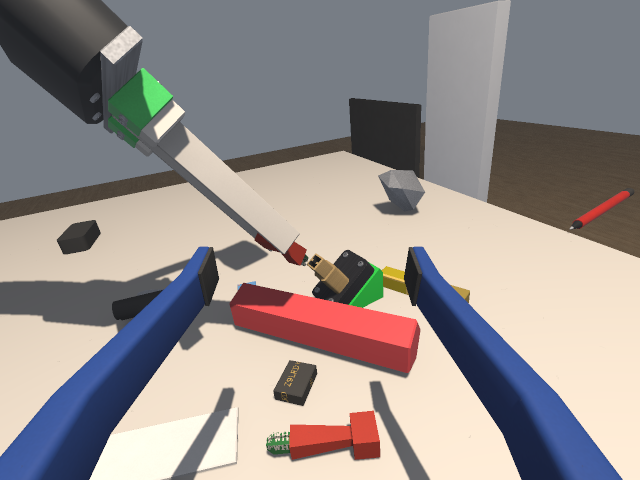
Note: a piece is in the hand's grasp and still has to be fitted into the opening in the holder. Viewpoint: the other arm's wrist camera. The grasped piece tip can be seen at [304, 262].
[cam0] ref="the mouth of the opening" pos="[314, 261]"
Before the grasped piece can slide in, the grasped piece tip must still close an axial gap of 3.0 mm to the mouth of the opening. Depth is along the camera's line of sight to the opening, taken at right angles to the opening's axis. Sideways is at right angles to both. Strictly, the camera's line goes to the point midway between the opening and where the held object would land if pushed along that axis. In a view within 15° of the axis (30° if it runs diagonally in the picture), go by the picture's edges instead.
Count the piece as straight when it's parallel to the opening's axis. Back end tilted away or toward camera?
toward
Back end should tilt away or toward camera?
away
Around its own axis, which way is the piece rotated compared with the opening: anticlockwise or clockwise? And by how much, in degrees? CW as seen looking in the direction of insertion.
Unclear from this view: somewhere between 6.0° clockwise and 31.0° anticlockwise. I'd look again from closer, or from another side.
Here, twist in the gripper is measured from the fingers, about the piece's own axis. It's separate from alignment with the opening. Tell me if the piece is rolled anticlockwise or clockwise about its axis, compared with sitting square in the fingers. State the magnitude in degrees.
Unclear from this view: probably between 25.0° clockwise and 12.0° anticlockwise. A closer look or another angle would help.
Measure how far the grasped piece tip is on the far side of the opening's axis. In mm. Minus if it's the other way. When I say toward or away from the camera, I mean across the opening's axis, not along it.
4.5
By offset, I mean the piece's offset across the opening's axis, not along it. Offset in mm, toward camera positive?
-4.5 mm
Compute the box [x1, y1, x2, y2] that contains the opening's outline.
[309, 255, 320, 267]
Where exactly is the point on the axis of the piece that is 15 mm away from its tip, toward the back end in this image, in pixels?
[296, 255]
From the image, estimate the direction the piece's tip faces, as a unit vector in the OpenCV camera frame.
[0.35, 0.40, 0.85]
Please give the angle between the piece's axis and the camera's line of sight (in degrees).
31.2°
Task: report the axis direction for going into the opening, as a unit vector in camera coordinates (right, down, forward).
[0.55, 0.55, 0.62]
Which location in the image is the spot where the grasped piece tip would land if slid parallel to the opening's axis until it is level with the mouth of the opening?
[306, 264]
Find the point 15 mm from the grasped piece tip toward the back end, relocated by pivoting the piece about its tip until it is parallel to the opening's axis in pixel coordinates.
[292, 251]
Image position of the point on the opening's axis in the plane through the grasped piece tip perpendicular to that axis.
[312, 259]
